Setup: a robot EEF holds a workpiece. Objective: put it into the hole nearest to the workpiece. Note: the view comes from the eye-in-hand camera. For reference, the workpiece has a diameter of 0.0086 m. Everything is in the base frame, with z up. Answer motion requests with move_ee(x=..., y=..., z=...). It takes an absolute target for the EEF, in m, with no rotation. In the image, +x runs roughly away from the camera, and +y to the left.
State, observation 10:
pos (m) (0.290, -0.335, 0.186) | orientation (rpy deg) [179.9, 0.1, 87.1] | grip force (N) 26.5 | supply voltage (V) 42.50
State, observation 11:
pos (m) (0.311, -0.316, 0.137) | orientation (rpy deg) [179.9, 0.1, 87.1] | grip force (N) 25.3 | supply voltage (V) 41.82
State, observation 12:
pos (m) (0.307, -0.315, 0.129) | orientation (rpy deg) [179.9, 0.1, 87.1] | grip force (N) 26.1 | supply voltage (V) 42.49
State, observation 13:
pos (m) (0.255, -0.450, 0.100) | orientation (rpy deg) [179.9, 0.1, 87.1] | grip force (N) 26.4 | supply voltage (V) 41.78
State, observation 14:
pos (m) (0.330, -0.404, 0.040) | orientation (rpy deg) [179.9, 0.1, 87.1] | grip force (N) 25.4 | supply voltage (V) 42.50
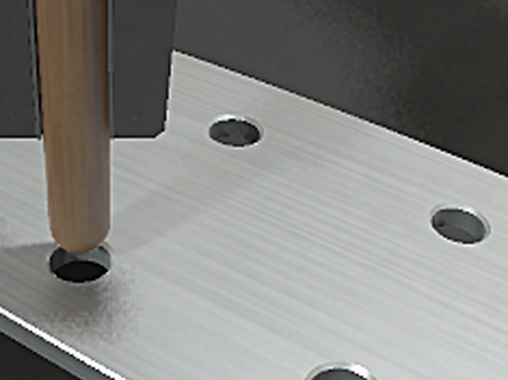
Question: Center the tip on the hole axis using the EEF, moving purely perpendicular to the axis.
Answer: move_ee(x=0.330, y=-0.404, z=0.040)

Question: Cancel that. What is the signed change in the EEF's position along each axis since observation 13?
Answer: (0.075, 0.046, -0.060)

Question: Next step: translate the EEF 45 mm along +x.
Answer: move_ee(x=0.375, y=-0.404, z=0.040)

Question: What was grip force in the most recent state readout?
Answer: 25.4 N
